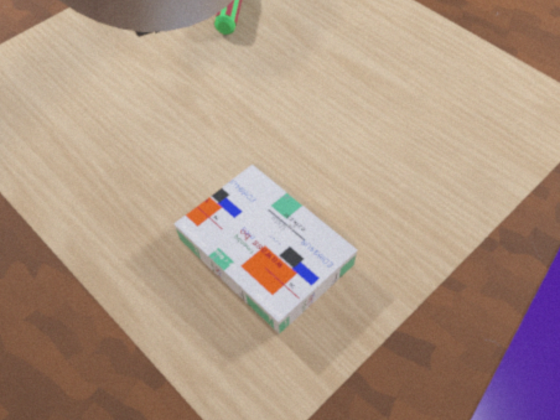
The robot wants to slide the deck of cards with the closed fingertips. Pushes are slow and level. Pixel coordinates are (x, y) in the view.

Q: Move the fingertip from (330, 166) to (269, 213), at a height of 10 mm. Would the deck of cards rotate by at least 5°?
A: Yes.
